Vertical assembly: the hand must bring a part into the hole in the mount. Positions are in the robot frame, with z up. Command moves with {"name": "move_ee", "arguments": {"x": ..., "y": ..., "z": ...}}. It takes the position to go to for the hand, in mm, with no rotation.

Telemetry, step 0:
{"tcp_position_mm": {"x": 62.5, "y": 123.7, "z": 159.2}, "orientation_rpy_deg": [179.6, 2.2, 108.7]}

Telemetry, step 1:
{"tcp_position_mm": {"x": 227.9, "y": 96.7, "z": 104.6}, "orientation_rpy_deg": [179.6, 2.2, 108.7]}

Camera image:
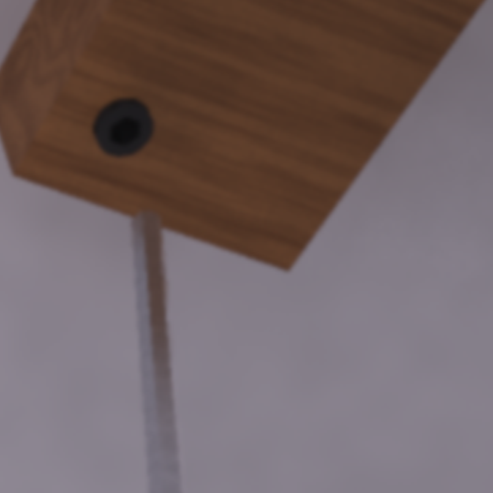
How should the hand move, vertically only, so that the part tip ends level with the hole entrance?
{"name": "move_ee", "arguments": {"x": 227.9, "y": 96.7, "z": 87.3}}
